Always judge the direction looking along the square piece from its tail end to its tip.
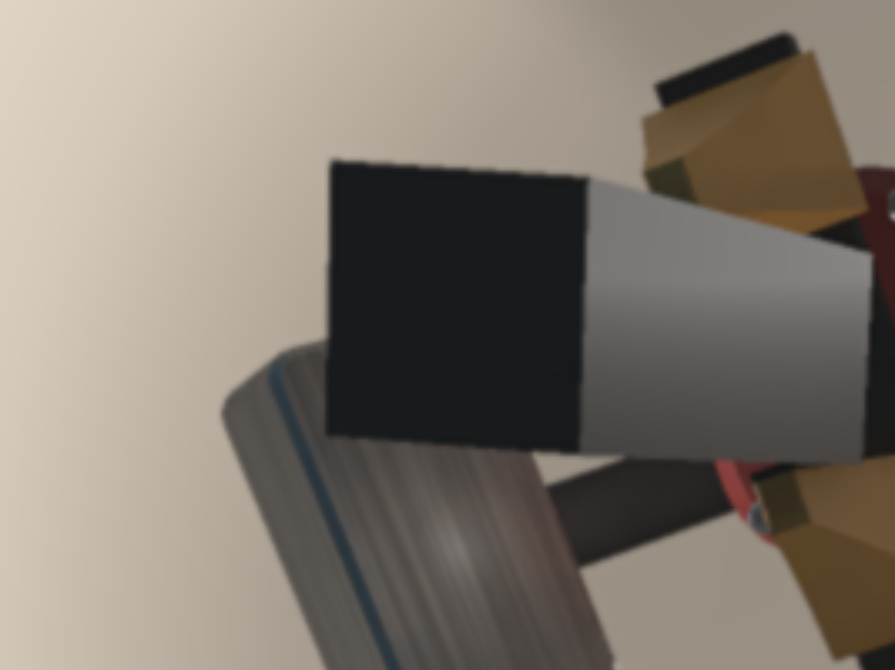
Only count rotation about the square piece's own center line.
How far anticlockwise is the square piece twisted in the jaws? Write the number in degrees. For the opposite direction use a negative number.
+23

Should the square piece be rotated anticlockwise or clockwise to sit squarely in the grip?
Clockwise
